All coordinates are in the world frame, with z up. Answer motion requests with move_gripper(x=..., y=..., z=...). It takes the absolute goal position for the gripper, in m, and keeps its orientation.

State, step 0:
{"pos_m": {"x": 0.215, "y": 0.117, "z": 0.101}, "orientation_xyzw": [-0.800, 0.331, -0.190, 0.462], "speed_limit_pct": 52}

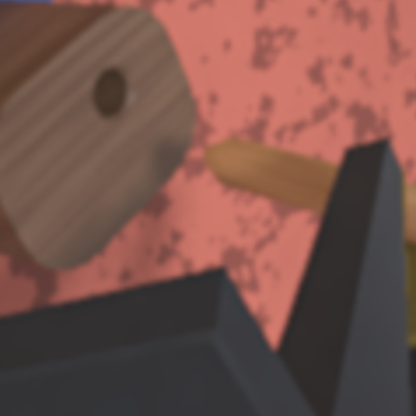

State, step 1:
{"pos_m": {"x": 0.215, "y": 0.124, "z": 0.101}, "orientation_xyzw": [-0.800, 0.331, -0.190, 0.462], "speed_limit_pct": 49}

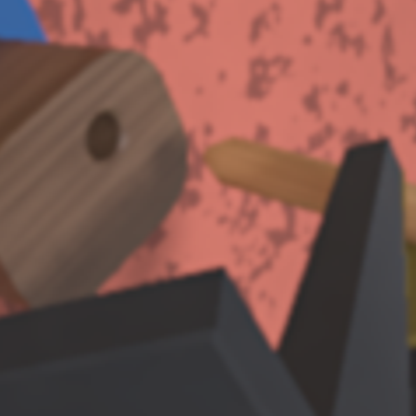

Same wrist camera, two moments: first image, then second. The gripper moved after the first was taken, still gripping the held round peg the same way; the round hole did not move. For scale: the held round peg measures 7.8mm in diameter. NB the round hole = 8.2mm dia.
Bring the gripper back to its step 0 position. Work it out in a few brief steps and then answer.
Now at {"x": 0.215, "y": 0.124, "z": 0.101}
Move by {"x": 0.000, "y": -0.007, "z": 0.000}
x: 0.215 + 0.000 = 0.215
y: 0.124 - 0.007 = 0.117
z: 0.101 + 0.000 = 0.101
Final answer: move_gripper(x=0.215, y=0.117, z=0.101)

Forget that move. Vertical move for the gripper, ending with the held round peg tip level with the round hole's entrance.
move_gripper(x=0.215, y=0.124, z=0.078)

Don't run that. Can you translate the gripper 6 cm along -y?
move_gripper(x=0.215, y=0.064, z=0.101)
